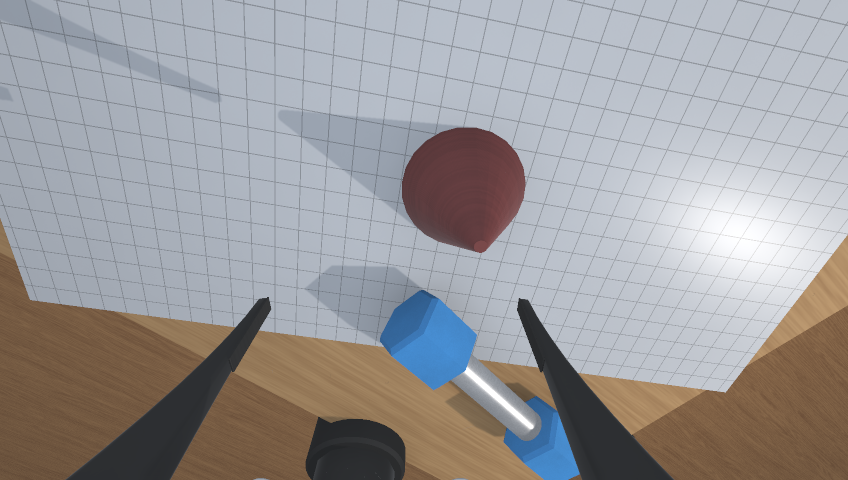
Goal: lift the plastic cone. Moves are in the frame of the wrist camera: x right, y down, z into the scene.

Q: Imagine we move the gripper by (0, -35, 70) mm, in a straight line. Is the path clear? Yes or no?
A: No

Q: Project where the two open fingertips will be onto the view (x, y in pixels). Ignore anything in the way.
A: (320, 221) and (486, 222)

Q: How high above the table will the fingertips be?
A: 29 mm

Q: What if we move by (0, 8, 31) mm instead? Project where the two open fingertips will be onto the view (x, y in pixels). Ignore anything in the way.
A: (297, 308) and (501, 309)

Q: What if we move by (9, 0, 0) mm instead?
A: (294, 303) and (541, 304)

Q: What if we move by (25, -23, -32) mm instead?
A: (308, 242) and (628, 244)

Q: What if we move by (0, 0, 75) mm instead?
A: (323, 281) and (485, 281)

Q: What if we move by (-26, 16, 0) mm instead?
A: (201, 344) and (449, 345)

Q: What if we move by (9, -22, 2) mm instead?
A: (296, 244) and (540, 245)

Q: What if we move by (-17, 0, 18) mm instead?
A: (247, 295) and (466, 296)

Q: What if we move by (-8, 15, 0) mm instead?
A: (249, 341) and (496, 342)
